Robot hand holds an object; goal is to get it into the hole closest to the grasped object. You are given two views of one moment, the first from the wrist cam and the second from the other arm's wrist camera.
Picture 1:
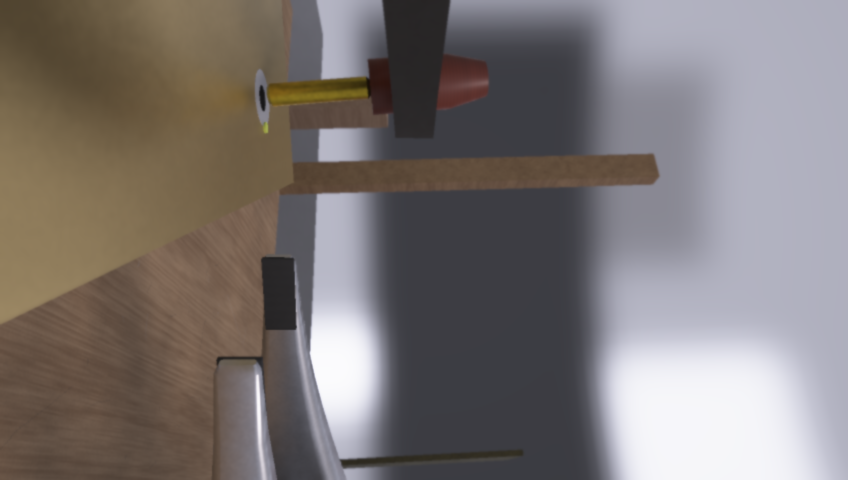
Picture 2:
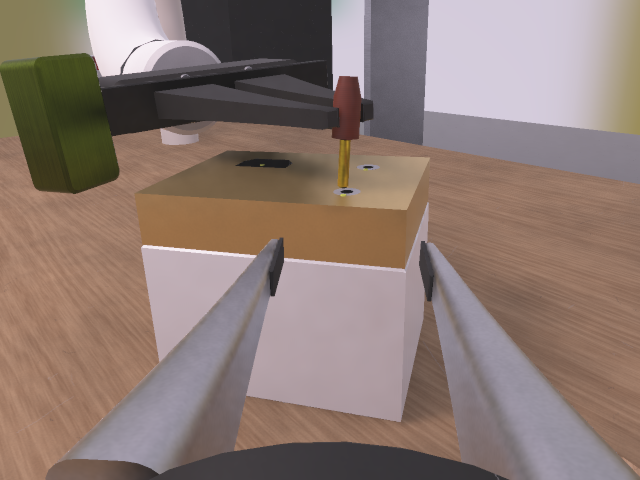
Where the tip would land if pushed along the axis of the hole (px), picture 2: [342, 191]
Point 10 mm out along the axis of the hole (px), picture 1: [318, 97]
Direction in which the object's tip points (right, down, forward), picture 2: [-0.04, 0.95, 0.32]
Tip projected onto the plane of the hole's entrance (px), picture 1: [259, 95]
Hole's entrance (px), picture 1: [262, 98]
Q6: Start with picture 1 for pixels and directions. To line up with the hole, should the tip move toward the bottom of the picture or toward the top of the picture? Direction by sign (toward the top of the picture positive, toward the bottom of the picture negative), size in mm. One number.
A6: -0.5
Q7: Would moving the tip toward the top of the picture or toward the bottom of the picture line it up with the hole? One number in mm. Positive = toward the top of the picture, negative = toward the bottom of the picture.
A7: -0.5
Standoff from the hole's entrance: 1.4 mm
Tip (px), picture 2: [342, 187]
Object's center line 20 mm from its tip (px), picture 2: [345, 132]
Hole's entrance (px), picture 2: [346, 191]
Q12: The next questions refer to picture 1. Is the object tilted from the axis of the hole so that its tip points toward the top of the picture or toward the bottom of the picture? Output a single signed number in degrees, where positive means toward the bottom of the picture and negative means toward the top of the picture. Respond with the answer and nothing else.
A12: 3
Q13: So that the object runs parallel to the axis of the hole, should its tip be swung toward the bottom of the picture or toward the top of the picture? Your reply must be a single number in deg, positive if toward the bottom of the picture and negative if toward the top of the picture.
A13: -3
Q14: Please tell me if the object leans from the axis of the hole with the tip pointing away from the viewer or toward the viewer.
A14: Toward
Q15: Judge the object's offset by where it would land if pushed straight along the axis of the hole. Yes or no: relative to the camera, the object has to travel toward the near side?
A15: No
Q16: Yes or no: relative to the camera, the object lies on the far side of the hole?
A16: No
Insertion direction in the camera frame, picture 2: [0.03, 0.93, 0.36]
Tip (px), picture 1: [268, 95]
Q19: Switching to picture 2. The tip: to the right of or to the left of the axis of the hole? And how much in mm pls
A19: Left, 1.5 mm
